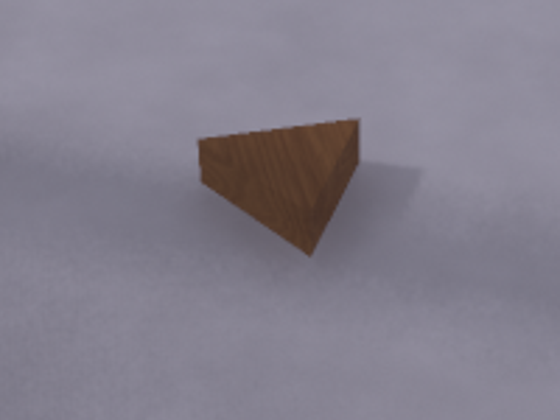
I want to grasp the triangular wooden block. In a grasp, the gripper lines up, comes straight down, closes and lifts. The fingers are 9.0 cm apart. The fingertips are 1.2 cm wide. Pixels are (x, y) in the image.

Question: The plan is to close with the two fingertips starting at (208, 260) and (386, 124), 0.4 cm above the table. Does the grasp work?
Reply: Yes
